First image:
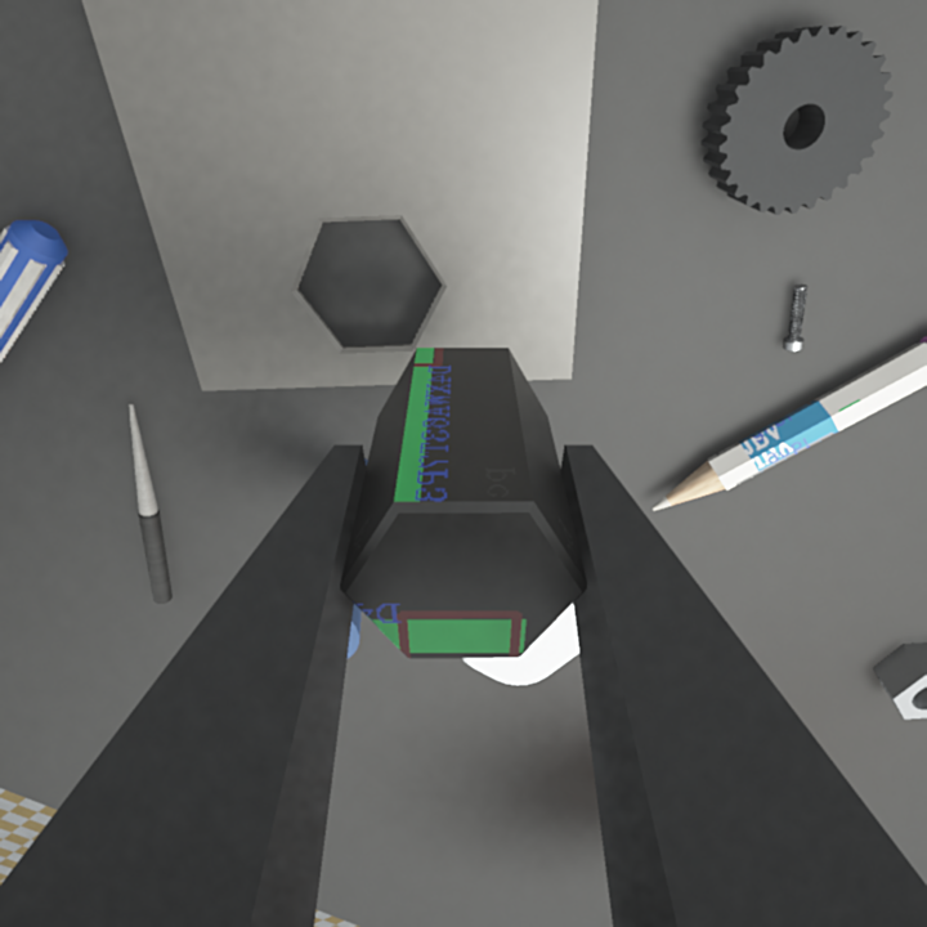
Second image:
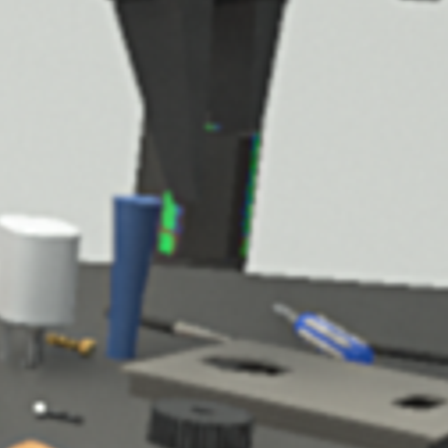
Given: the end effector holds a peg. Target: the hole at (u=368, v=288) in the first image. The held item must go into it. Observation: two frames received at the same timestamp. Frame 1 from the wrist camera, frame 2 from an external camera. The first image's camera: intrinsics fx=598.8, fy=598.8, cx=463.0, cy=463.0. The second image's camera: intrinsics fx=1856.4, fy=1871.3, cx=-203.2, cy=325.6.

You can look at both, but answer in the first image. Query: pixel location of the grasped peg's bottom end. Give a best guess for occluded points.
(462, 413)
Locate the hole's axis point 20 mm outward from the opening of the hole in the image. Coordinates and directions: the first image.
(355, 319)
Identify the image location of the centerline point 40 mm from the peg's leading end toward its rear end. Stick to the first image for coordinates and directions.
(463, 568)
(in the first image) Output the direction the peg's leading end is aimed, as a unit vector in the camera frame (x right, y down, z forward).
[0.00, -0.56, 0.83]
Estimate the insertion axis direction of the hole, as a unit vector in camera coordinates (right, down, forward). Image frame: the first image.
[0.00, -0.55, 0.83]
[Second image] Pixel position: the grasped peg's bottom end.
(201, 255)
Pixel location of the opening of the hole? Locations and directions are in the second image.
(245, 364)
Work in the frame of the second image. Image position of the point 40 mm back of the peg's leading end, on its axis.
(213, 140)
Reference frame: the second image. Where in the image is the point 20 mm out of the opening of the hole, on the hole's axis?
(252, 309)
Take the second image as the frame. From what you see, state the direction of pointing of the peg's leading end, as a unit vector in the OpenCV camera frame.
[-0.07, 0.98, 0.18]
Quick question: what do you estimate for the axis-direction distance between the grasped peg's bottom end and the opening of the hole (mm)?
39.4 mm
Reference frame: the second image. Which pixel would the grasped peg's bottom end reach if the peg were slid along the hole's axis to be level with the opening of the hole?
(188, 365)
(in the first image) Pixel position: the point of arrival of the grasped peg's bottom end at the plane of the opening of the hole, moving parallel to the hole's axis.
(462, 334)
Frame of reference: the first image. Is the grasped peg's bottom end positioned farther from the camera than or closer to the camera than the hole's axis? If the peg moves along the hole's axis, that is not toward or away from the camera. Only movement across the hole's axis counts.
farther
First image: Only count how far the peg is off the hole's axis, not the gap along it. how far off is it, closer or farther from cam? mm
farther, 5.8 mm
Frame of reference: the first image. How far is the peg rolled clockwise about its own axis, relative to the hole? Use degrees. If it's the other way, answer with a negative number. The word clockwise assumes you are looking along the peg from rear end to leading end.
2
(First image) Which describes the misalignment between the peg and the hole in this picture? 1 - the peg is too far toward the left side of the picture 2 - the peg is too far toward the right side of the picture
2
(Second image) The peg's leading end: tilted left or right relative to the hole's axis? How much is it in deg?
right, 1°
